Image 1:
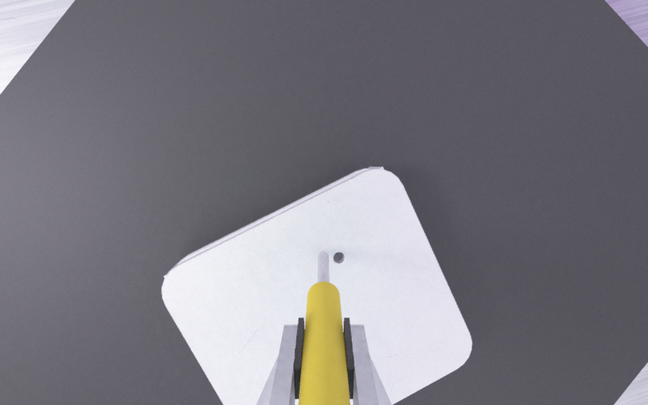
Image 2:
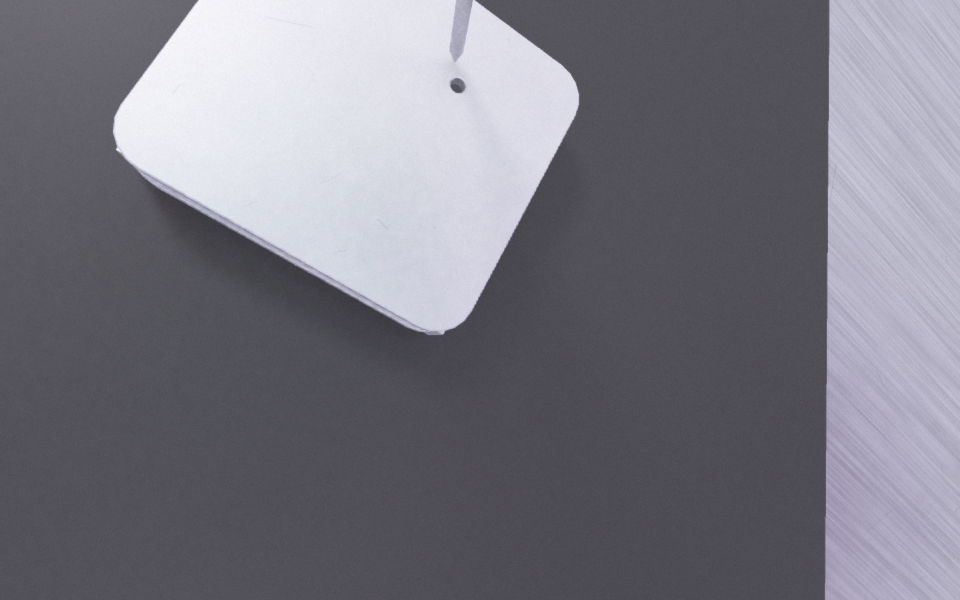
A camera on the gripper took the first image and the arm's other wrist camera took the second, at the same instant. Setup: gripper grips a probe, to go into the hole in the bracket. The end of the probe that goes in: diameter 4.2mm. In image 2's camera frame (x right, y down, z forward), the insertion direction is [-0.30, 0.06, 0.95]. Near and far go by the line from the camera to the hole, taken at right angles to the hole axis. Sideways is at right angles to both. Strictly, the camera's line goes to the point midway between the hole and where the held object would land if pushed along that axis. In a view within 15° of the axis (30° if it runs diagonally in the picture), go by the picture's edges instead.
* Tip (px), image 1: (323, 251)
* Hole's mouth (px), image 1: (339, 258)
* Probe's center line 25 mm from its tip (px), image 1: (323, 277)
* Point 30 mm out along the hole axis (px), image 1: (354, 280)
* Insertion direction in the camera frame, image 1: [-0.13, -0.10, 0.99]
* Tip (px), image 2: (454, 61)
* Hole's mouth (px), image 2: (458, 84)
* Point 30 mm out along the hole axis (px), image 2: (489, 33)
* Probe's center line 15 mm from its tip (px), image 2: (459, 33)
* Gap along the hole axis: 0.2 mm
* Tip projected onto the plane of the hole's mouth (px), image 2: (454, 61)
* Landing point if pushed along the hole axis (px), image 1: (323, 251)
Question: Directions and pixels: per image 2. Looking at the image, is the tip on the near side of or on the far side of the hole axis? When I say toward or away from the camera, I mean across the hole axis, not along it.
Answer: Far side
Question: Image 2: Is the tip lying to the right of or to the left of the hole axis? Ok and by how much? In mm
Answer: Left, 4.5 mm
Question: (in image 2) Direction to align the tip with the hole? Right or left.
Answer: Right
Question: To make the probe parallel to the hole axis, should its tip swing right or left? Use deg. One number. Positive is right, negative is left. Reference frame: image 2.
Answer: -10
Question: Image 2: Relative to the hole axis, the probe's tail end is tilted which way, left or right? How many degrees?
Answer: Left, 10 deg
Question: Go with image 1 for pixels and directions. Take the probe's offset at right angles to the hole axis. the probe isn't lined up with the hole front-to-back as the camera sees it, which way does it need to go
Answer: back, away from the camera
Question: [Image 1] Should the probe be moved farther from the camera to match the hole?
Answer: Yes
